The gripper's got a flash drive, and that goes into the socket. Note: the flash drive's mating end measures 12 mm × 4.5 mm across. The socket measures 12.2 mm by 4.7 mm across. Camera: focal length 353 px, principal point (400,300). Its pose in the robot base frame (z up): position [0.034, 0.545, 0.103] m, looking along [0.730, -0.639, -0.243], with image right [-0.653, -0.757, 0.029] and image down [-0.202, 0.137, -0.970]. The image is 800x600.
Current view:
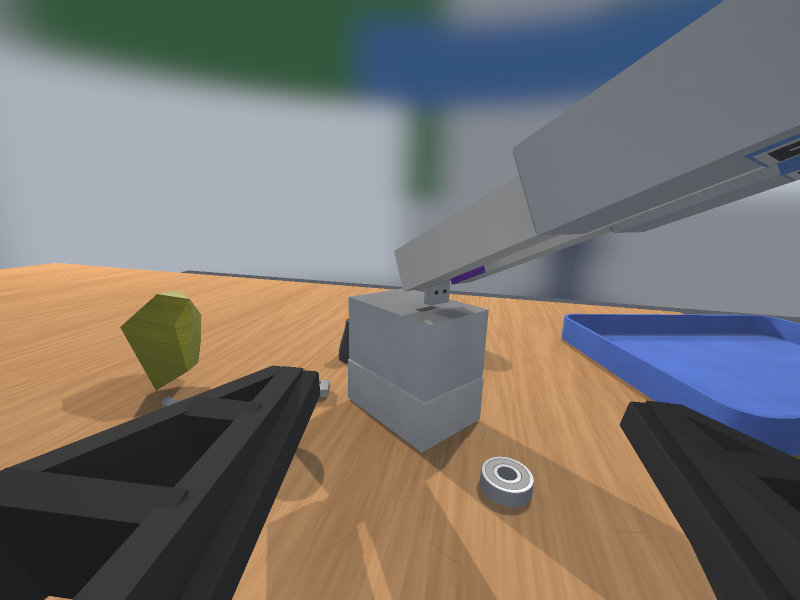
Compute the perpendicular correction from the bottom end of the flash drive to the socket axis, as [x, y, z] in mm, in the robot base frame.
[2.9, 3.1, 0.0]
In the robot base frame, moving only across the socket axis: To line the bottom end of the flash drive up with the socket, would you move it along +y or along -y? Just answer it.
+y
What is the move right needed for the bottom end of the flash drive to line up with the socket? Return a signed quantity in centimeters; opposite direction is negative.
-0.42
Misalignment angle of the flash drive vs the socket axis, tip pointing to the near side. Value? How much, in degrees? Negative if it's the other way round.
0
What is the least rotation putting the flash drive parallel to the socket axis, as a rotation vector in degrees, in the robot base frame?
[0, 0, 0]
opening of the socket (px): (427,308)
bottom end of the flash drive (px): (436,302)
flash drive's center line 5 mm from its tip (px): (437,292)
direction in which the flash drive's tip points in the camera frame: [-0.03, 0.97, 0.24]
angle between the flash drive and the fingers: 65 degrees
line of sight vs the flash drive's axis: 76 degrees
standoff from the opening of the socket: 0.29 cm
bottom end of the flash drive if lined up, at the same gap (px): (427,302)
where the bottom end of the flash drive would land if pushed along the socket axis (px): (436,308)
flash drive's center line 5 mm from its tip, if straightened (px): (437,292)
